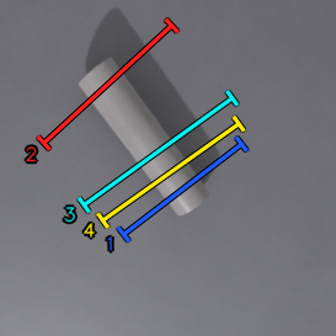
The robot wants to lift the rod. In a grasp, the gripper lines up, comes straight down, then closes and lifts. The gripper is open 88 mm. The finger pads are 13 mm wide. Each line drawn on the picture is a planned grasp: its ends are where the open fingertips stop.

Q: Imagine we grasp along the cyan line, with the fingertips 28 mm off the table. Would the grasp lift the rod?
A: No.
